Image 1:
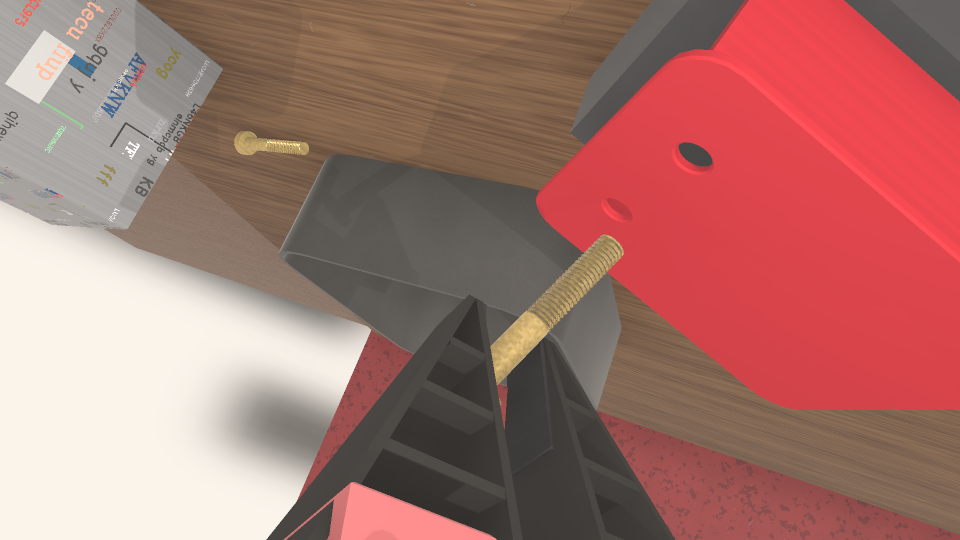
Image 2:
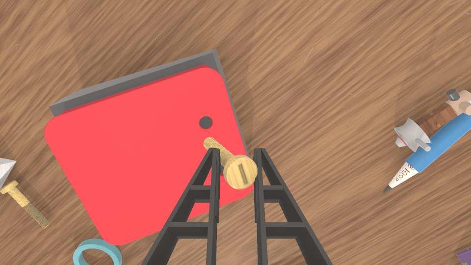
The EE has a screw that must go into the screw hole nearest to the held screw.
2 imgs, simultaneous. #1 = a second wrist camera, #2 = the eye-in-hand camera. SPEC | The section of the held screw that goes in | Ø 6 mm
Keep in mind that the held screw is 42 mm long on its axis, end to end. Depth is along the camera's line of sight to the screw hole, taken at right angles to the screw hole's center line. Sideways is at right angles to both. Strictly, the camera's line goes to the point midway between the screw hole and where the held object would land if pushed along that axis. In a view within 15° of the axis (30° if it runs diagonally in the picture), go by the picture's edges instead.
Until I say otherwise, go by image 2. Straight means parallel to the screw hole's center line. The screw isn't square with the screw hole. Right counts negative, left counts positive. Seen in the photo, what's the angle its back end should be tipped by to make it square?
8.7°
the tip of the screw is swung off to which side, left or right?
left
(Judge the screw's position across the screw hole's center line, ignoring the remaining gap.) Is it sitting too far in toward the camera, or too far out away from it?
Too far out away from it
